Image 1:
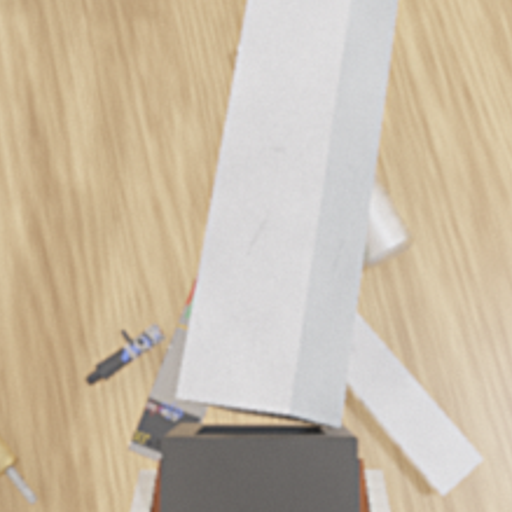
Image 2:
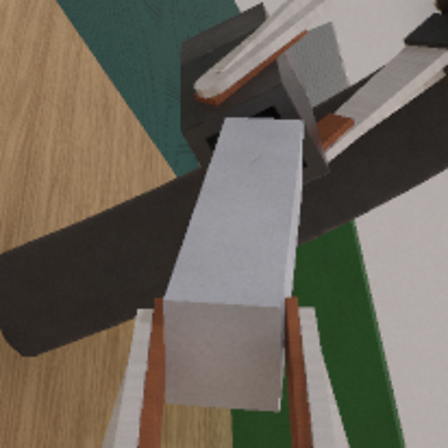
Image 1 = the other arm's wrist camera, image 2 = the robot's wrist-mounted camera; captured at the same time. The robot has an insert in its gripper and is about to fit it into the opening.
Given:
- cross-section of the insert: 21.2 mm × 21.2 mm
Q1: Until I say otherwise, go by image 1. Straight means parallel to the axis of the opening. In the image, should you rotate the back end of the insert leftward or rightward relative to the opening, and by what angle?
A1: Leftward, 9°
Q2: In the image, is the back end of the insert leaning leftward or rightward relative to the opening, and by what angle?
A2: Rightward, 9°
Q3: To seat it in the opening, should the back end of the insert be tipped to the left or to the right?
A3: left
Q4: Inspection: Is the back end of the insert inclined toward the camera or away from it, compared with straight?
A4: The back end is inclined 6° away from the camera.
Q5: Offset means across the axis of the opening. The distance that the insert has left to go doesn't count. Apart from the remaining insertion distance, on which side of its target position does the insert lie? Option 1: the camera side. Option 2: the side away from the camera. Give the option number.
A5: 1
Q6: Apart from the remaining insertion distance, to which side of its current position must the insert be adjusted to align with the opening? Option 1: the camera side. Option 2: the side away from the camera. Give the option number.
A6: 2
